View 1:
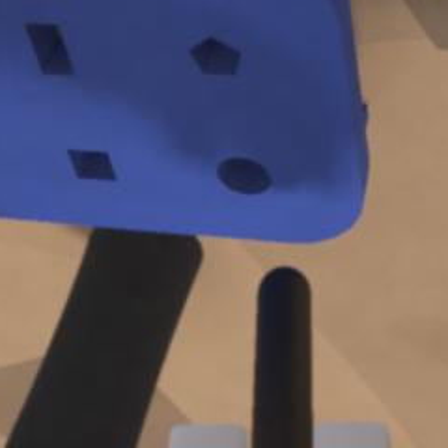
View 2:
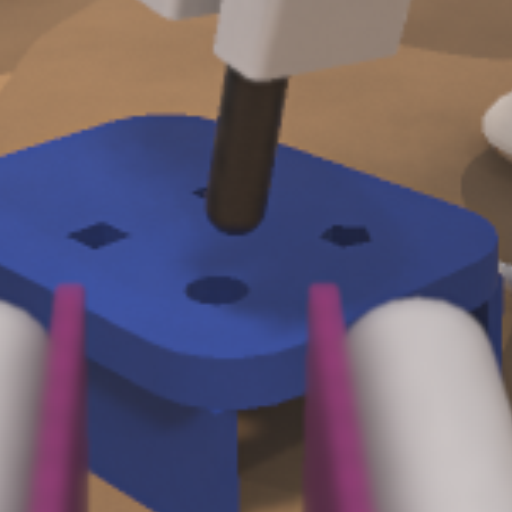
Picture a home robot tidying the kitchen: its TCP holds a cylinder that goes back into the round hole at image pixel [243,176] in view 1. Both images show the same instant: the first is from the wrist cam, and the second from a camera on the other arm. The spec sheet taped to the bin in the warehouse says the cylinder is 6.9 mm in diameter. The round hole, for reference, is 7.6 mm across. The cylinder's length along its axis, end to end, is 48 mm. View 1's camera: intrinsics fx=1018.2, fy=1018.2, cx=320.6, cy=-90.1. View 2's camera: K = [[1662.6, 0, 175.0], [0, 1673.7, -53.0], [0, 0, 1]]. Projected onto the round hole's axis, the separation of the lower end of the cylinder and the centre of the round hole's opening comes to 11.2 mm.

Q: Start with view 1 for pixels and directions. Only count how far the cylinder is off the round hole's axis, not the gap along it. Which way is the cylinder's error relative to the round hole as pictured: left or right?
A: Right
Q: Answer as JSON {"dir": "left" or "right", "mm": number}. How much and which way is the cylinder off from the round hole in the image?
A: {"dir": "right", "mm": 8.5}
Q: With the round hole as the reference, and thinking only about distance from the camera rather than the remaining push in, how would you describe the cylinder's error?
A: Further from the camera than the target
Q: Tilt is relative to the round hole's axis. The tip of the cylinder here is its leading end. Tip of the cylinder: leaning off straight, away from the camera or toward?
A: Away
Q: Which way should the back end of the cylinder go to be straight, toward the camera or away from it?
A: Away from the camera, by 5°.
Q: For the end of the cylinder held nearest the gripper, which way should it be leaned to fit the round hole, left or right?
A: left
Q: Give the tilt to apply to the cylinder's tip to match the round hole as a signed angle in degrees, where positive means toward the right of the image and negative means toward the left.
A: +11°
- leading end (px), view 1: [284, 272]
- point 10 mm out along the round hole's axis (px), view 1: [225, 238]
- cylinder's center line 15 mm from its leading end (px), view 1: [283, 381]
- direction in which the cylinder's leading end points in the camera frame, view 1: [-0.02, -0.55, 0.83]
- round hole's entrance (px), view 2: [217, 290]
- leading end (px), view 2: [231, 230]
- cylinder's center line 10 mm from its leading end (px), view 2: [244, 151]
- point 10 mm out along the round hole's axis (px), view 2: [215, 210]
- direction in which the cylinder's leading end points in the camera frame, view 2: [-0.13, 0.92, 0.36]
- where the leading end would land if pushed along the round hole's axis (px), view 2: [233, 323]
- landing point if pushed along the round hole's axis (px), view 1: [301, 201]
